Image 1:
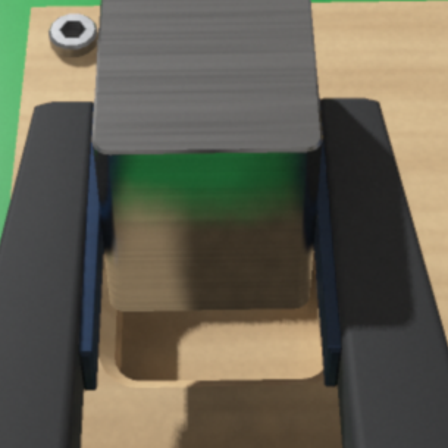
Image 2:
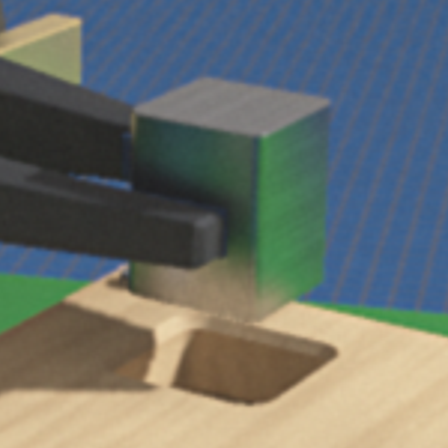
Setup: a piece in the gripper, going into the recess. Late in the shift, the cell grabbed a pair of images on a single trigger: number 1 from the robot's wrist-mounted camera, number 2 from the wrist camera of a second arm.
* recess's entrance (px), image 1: (220, 279)
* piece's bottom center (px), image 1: (208, 227)
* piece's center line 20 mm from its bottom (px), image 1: (206, 94)
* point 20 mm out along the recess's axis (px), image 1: (219, 158)
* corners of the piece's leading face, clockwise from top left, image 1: (116, 153), (299, 150), (310, 309), (108, 313)
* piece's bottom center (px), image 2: (226, 287)
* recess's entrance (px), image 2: (220, 357)
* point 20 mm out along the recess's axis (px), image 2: (225, 206)
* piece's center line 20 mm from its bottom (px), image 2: (230, 134)
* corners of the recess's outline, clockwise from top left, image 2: (105, 365), (190, 315), (334, 349), (254, 404)
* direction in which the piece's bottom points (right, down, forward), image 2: [0.00, 0.96, 0.28]
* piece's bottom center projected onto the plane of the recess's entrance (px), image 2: (224, 354)
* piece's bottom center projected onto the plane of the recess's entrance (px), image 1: (209, 279)

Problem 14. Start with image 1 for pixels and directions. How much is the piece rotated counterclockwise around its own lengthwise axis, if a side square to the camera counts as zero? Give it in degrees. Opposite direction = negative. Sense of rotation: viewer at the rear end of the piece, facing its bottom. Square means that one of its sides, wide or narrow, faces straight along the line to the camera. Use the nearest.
0

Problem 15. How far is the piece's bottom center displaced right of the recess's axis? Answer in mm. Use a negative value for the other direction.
-1.1

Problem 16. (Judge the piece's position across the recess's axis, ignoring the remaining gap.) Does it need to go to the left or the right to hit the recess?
right

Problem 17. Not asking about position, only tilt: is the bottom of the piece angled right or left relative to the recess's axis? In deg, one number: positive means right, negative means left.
0
